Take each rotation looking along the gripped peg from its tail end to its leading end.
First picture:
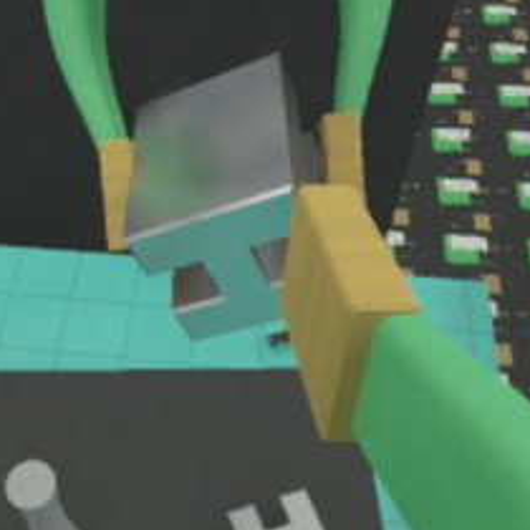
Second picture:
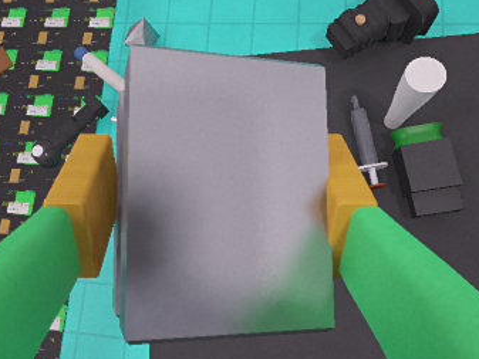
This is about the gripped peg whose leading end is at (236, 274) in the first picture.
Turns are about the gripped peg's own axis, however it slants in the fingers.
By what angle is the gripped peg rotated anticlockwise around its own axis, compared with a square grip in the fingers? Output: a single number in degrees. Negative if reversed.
-16
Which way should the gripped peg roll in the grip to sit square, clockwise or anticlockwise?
anticlockwise
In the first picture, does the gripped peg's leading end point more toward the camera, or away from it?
toward
